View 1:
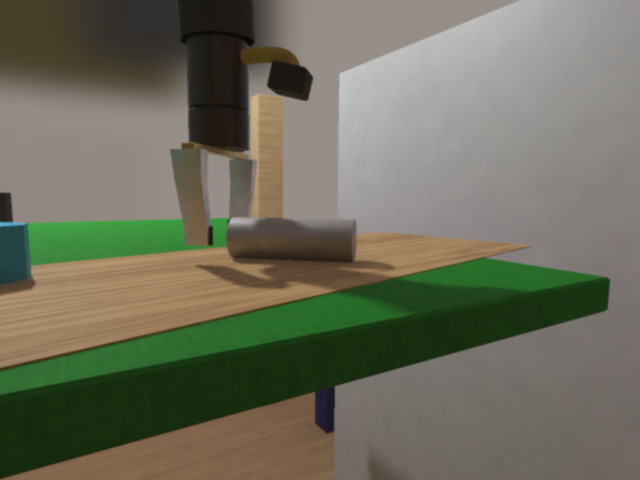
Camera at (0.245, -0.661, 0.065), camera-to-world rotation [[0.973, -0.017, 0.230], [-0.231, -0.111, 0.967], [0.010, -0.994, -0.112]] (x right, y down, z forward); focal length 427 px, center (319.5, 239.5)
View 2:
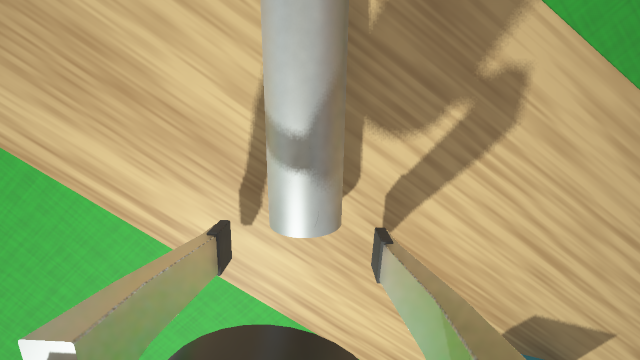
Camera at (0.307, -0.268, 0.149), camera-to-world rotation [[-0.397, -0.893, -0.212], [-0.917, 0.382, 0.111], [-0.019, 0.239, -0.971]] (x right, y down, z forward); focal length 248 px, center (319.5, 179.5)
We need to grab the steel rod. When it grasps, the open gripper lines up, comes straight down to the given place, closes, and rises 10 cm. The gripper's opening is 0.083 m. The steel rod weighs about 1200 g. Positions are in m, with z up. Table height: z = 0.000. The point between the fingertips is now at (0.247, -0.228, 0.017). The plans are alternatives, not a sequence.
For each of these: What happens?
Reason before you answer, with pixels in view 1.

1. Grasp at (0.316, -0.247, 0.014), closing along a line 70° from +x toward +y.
Open fingertips: (284, 249) and (299, 239)
Their height above the table: 0.014 m
Way in: clear.
The fingers overlap it by 0.026 m from their tips.
Width at the pads: 0.040 m
Once gripped, the pads press on it head-on.
Weight: about 1200 g
Center of mass: (292, 239), 0.003 m horizontally from the middle of where it's gripped
The pads can hold that.
Answer: It's held firmly, and lifts cleanly.

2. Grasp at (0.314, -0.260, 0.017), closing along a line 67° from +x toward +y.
Open fingertips: (281, 247) and (302, 237)
Their height above the table: 0.017 m
Way in: clear.
The fingers overlap it by 0.023 m from their tips.
Width at the pads: 0.040 m
Once gripped, the pads press on it head-on.
Weight: about 1200 g
Center of mass: (292, 239), 0.000 m horizontally from the middle of where it's gripped
The pads can hold that.
Answer: It's held firmly, and lifts cleanly.
